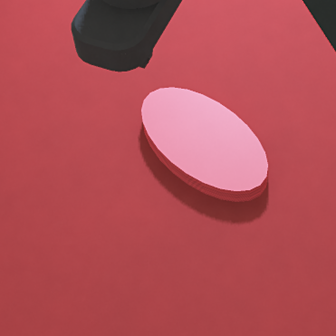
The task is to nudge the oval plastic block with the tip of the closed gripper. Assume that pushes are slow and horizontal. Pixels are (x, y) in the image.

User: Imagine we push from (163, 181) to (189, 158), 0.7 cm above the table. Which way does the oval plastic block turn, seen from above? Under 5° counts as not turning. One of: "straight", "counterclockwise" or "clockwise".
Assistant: straight
